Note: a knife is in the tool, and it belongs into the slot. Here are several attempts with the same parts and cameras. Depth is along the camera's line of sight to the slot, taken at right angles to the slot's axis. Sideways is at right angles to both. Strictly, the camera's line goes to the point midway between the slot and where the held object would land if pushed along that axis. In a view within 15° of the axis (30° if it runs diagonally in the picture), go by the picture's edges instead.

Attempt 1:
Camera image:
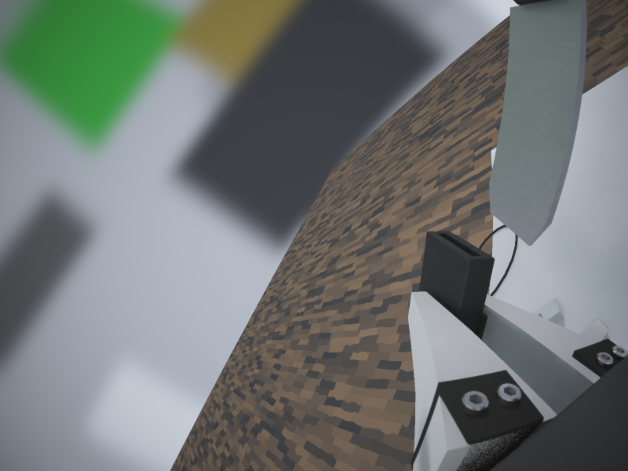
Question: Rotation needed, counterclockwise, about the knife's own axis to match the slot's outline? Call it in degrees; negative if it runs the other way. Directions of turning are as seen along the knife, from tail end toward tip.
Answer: 0

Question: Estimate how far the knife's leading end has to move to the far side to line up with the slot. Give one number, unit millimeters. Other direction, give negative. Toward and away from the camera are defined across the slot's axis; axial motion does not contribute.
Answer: 27

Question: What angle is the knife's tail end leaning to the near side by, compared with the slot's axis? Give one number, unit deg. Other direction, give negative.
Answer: 10

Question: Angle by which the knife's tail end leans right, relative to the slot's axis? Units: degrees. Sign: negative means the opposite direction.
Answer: 8

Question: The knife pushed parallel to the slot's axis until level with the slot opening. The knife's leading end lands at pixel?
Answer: [500, 276]

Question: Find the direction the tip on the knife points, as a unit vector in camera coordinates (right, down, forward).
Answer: [-0.02, 0.87, 0.49]

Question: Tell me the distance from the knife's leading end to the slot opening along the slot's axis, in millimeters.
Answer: 14 mm

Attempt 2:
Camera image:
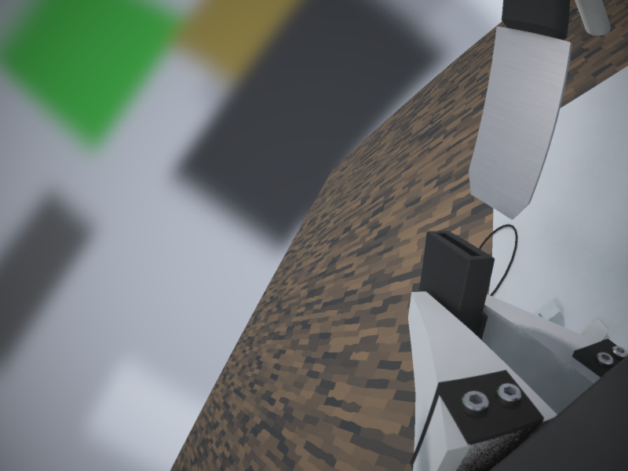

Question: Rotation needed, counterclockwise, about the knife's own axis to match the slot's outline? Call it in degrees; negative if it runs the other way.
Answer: -25

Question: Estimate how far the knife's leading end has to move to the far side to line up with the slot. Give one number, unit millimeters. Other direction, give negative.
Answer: 3

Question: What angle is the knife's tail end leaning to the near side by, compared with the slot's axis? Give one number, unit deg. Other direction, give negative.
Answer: 15

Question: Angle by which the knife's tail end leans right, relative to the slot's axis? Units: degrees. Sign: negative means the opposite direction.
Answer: 12

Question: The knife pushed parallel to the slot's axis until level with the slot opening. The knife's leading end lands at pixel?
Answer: [485, 249]

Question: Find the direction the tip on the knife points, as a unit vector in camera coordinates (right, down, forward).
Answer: [-0.04, 0.82, 0.58]

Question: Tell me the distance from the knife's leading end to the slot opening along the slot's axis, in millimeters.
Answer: 16 mm

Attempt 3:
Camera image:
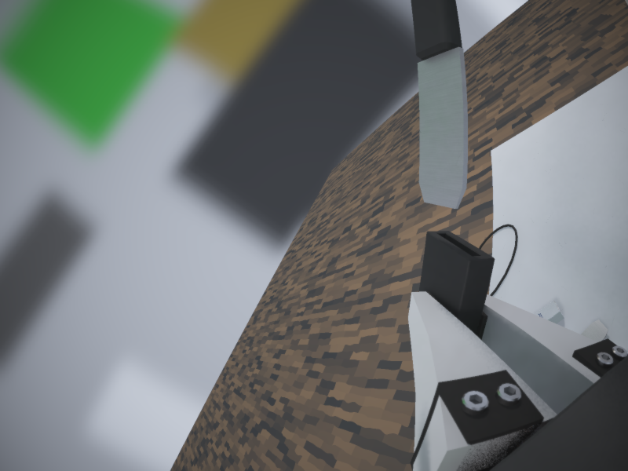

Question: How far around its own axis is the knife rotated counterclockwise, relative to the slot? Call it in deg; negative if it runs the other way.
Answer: 14

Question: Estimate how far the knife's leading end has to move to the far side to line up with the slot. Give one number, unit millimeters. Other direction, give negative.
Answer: -6

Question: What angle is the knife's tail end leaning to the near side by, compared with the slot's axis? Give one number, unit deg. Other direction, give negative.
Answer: -2

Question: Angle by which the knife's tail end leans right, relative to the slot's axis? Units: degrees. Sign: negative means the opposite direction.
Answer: -2

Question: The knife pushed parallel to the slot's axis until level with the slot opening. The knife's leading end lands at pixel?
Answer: [436, 235]

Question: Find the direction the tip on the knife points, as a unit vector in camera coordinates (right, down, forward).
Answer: [0.00, 0.97, 0.23]

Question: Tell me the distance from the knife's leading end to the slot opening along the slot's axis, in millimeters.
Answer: 12 mm

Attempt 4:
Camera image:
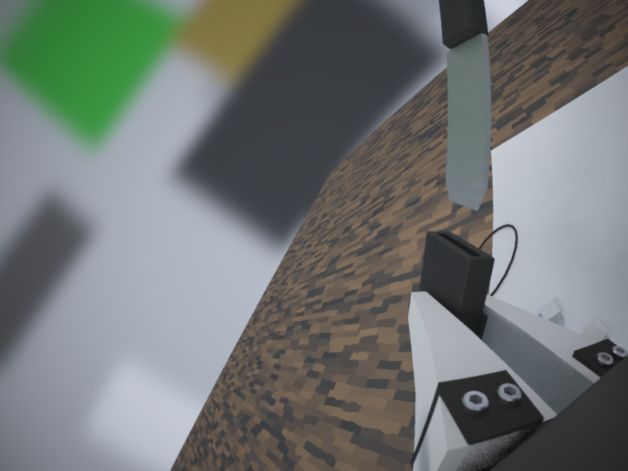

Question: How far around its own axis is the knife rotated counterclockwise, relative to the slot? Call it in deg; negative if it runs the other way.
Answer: 0

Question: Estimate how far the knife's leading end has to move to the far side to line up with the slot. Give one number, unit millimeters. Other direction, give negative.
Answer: 0

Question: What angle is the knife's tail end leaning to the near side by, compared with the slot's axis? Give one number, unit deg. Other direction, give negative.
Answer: 0

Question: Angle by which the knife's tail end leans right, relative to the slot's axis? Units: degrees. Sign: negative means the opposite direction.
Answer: 0

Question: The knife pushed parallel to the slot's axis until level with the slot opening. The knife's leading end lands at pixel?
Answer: [457, 243]

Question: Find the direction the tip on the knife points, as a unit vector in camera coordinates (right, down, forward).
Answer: [0.00, 0.96, 0.28]

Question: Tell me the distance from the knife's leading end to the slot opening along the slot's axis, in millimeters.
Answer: 15 mm

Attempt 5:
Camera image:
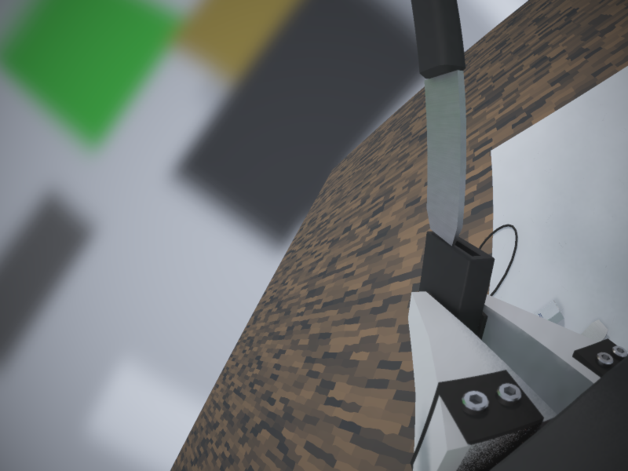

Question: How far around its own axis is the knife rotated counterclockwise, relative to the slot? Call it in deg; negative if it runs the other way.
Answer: 0

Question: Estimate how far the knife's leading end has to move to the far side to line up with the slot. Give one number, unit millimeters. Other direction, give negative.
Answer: -3

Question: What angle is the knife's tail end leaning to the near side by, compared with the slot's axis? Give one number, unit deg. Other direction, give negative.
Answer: 6

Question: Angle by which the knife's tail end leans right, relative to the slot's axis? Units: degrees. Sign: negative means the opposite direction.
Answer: -2

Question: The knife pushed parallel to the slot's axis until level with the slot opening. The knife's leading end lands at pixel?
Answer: [441, 238]

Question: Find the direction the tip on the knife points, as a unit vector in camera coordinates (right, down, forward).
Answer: [0.08, 0.93, 0.35]

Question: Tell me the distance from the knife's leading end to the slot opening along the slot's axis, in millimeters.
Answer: 1 mm

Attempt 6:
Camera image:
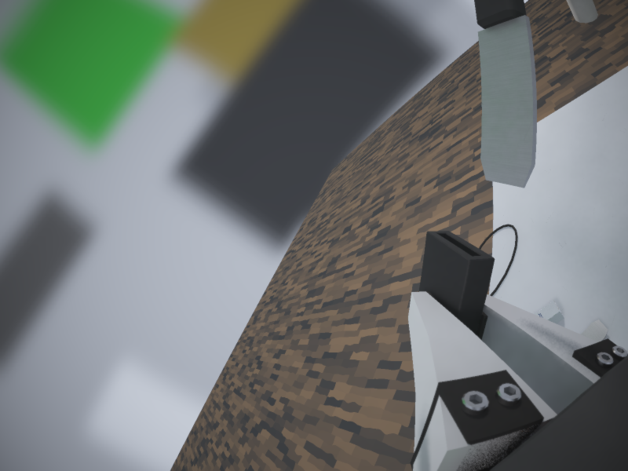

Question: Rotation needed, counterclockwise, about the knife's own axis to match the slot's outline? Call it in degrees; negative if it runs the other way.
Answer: -8

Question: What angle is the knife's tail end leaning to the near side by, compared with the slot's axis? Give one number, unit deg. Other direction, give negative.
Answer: 0

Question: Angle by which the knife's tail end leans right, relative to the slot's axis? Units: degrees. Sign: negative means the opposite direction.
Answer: 0

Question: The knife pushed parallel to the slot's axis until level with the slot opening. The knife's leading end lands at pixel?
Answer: [495, 248]

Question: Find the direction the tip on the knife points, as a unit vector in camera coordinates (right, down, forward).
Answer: [0.00, 0.96, 0.28]

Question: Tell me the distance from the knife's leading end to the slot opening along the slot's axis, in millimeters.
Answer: 24 mm

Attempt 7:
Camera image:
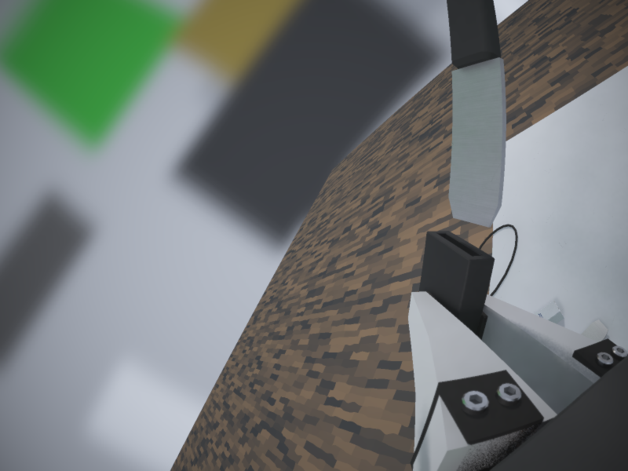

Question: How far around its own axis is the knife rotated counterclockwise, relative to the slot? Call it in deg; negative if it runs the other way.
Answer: 14

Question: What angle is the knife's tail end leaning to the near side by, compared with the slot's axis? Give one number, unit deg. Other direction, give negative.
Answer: -4

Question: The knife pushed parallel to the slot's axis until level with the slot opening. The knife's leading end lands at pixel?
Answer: [467, 243]

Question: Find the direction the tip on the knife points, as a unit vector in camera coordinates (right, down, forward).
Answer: [-0.04, 0.98, 0.22]

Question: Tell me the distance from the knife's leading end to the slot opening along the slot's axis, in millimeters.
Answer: 8 mm

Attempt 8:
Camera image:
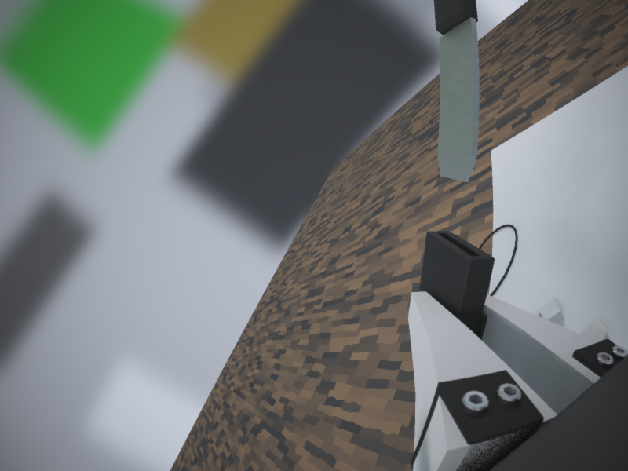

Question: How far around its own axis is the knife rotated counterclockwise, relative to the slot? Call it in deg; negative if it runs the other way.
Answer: 0

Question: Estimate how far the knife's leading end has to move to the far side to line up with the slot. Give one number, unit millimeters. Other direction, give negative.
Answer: -5

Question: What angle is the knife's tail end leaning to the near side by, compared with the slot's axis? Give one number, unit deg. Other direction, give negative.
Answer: -1

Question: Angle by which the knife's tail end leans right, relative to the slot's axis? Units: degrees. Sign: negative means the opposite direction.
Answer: 1

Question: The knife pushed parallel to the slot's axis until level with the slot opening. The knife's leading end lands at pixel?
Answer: [447, 238]

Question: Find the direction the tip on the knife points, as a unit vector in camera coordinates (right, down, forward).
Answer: [-0.03, 0.96, 0.28]

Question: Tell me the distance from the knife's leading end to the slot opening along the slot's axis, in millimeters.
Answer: 23 mm
